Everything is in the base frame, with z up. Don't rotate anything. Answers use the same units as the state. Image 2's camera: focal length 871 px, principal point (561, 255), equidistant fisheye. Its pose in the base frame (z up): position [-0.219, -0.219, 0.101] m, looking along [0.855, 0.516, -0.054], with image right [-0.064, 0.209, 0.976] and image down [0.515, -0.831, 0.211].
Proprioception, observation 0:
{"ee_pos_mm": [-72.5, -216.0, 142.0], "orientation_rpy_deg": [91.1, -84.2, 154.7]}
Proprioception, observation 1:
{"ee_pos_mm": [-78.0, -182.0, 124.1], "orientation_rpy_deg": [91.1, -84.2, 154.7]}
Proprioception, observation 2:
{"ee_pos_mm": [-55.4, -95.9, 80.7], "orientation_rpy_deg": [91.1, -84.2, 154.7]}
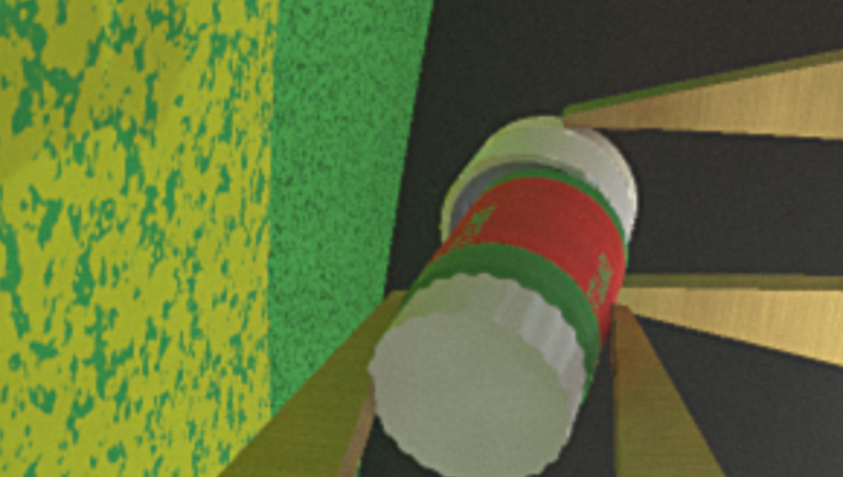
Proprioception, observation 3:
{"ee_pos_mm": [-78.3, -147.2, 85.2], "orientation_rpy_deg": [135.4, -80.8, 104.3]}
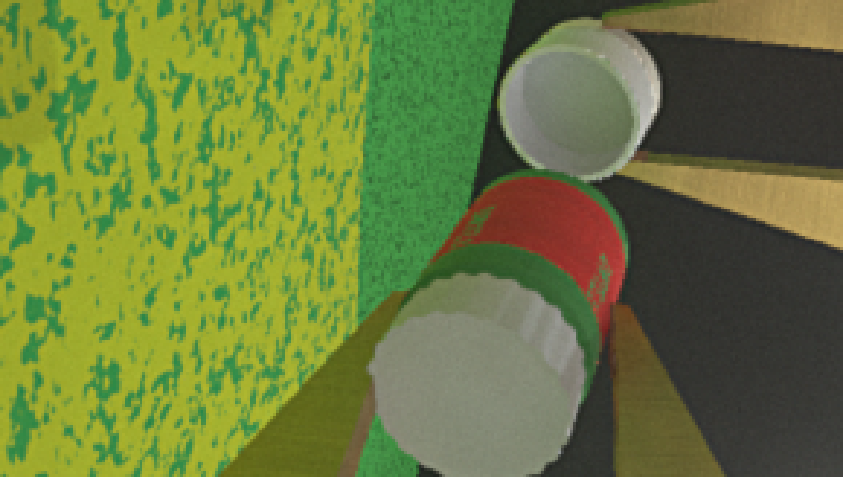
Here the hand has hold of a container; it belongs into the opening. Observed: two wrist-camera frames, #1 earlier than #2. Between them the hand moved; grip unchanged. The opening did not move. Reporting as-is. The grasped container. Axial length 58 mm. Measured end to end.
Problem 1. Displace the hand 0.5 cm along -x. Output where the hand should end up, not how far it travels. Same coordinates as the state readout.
[-83.3, -147.2, 85.2]
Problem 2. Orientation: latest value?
[135.4, -80.8, 104.3]
